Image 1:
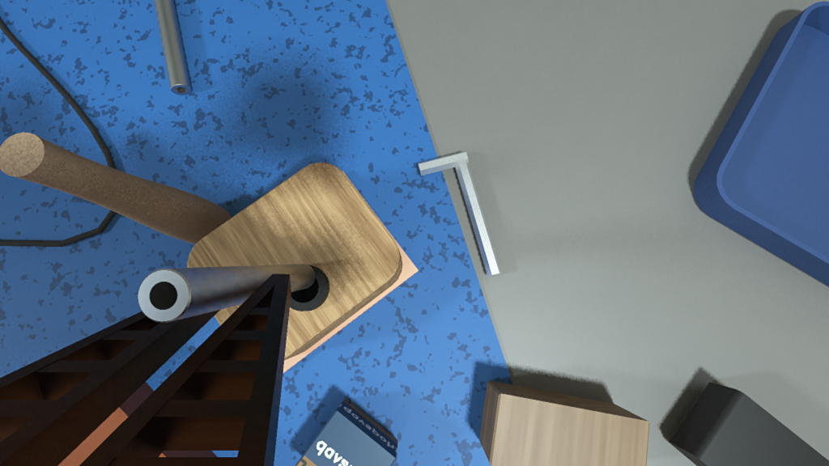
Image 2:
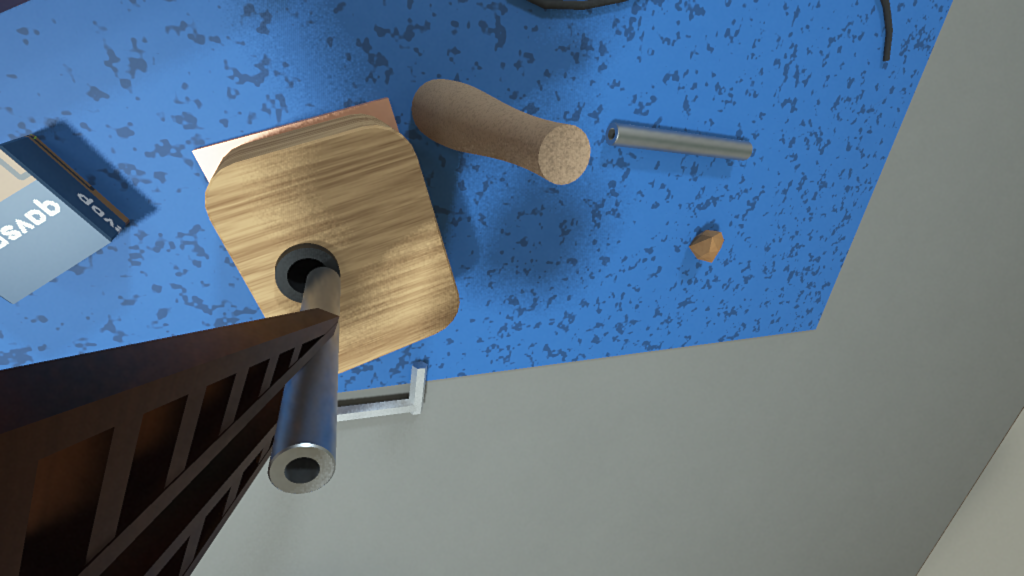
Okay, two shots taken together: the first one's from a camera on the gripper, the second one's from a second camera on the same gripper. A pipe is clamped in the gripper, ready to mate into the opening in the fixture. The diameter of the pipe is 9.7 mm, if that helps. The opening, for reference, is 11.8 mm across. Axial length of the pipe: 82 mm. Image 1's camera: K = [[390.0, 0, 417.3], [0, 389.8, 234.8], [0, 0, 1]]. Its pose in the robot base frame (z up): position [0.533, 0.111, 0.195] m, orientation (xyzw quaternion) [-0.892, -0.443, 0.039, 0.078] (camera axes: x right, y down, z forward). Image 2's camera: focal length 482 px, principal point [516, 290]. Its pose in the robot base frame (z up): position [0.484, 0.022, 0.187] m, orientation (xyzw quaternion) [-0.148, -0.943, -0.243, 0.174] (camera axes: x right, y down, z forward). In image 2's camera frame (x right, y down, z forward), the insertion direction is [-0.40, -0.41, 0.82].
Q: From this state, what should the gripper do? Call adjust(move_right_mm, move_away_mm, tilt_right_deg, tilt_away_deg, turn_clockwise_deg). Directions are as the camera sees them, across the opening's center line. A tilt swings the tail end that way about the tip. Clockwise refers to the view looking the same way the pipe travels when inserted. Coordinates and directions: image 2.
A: adjust(-3.9, -1.6, 6, 3, 0)
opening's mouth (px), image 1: [303, 287]
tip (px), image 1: [302, 276]
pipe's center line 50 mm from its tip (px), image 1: [244, 284]
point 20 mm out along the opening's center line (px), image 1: [286, 285]
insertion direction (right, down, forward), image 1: [0.00, 0.17, 0.98]
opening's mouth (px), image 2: [308, 276]
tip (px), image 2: [323, 282]
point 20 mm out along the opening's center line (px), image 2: [311, 304]
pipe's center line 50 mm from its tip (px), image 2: [314, 365]
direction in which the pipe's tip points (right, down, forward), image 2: [-0.31, -0.37, 0.88]
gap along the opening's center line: 1.9 mm
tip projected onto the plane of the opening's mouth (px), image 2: [323, 279]
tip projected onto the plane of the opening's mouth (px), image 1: [304, 276]
